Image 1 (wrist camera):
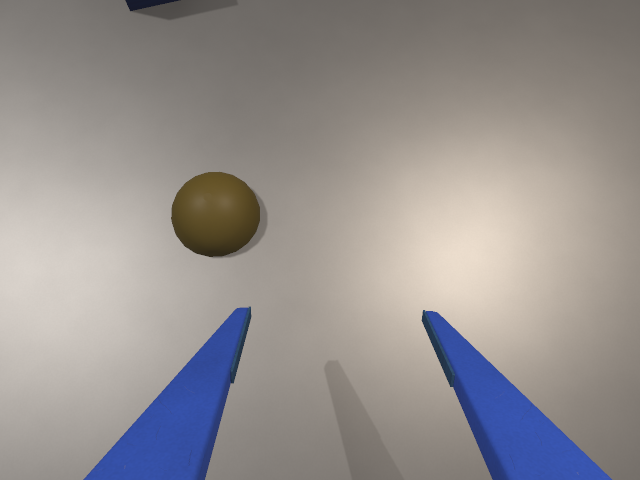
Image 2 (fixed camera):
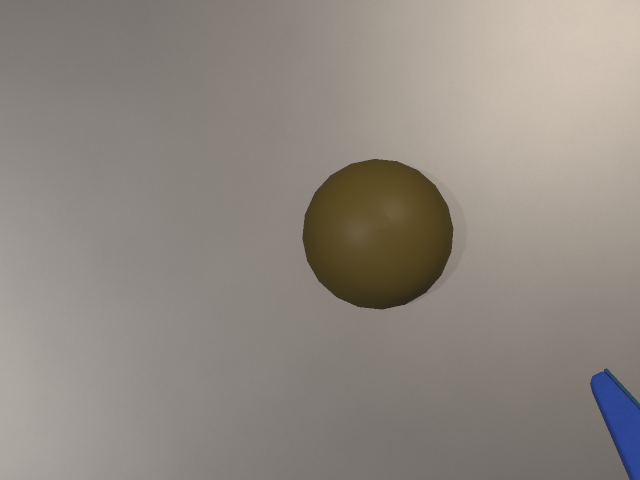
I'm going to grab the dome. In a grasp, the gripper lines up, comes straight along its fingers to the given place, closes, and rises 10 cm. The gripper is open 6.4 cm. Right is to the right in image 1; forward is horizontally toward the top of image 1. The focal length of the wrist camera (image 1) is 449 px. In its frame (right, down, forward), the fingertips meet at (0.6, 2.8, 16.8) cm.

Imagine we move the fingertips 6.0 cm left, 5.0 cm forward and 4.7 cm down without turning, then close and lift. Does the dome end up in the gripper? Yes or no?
No

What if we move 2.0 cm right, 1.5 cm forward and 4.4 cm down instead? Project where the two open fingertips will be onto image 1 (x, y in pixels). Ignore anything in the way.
(306, 297) and (439, 300)

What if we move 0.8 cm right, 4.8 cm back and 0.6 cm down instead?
(268, 451) and (450, 454)

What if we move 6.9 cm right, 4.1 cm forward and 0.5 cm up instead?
(429, 208) and (589, 212)

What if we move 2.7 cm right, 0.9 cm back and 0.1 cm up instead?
(323, 335) and (497, 338)
